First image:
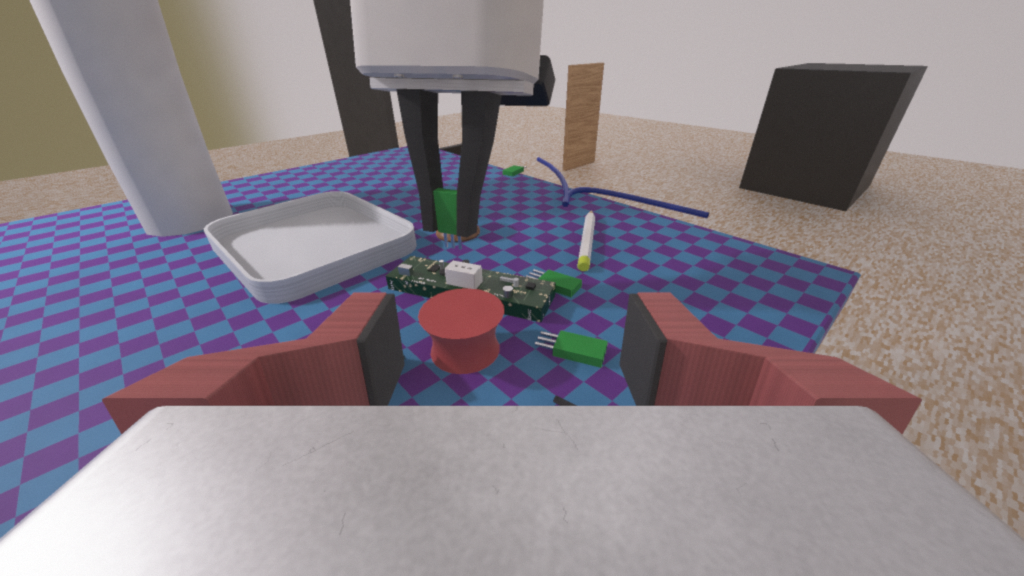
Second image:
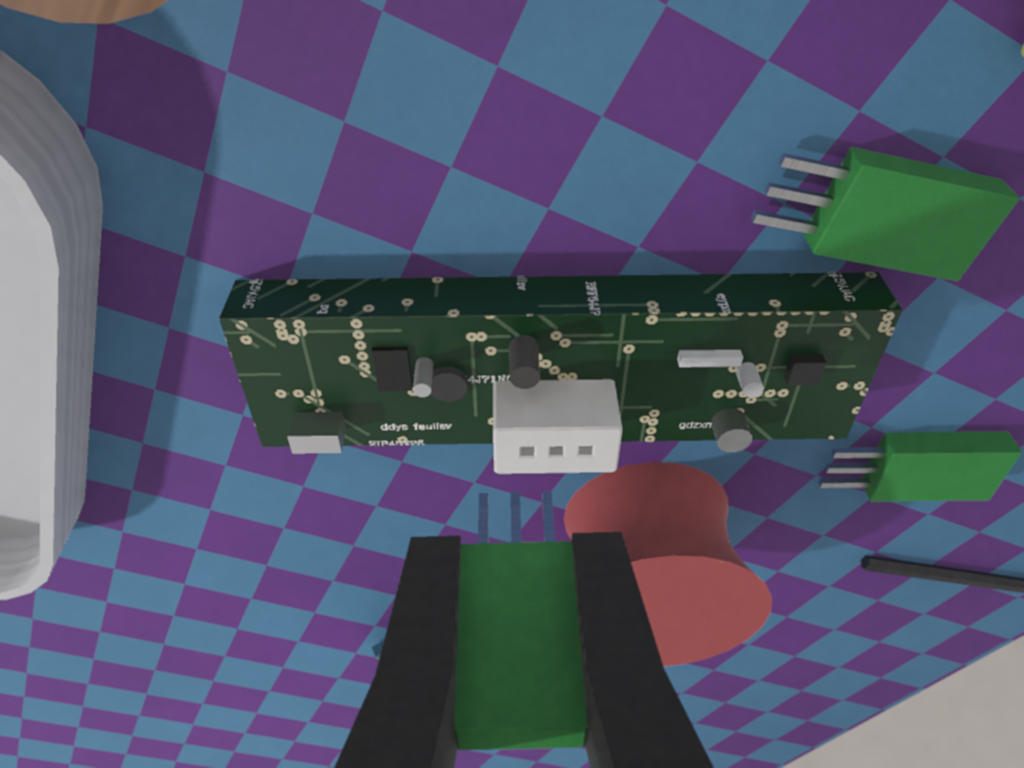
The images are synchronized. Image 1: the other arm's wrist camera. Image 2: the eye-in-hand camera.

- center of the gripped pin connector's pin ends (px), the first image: (453, 247)
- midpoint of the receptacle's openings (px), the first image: (463, 266)
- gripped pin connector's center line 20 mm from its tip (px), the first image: (450, 219)
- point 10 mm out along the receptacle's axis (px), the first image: (461, 253)
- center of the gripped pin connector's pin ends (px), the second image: (515, 495)
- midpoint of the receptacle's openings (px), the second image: (556, 452)
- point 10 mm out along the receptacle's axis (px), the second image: (560, 497)
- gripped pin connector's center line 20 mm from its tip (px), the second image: (517, 606)
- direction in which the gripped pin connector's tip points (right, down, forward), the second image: [-0.02, -0.68, 0.73]
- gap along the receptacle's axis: 11.5 mm
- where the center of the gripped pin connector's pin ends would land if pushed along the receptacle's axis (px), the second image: (513, 442)
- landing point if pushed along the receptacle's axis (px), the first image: (455, 263)
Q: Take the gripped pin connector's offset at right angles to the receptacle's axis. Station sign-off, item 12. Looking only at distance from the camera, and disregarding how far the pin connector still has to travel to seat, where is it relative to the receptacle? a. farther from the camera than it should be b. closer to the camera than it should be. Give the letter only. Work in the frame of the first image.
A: a
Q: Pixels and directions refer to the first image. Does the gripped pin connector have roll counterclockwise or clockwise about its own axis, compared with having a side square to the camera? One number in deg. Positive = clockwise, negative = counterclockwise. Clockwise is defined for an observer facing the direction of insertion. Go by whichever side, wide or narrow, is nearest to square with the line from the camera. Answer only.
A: +30
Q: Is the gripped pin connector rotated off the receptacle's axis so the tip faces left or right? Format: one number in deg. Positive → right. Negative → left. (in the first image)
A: 0
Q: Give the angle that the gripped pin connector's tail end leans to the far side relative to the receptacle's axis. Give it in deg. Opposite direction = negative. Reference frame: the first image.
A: 0
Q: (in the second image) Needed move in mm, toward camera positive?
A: -3.1 mm
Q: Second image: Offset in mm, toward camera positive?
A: 3.1 mm
